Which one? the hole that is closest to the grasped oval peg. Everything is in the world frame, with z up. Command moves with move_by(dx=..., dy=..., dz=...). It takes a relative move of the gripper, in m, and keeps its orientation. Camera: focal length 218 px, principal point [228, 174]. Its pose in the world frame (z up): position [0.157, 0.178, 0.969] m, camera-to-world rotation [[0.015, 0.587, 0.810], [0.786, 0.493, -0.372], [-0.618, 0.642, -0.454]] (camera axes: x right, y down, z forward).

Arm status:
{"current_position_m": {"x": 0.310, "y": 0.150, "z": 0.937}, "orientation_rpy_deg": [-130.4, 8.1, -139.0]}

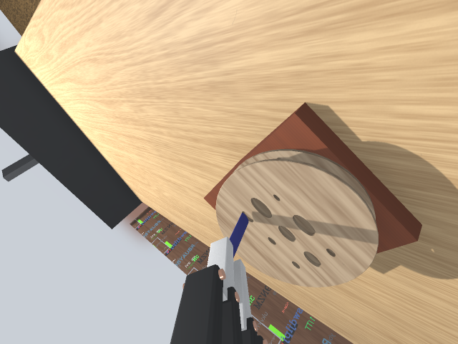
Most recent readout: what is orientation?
[-130.4, 8.1, -139.0]
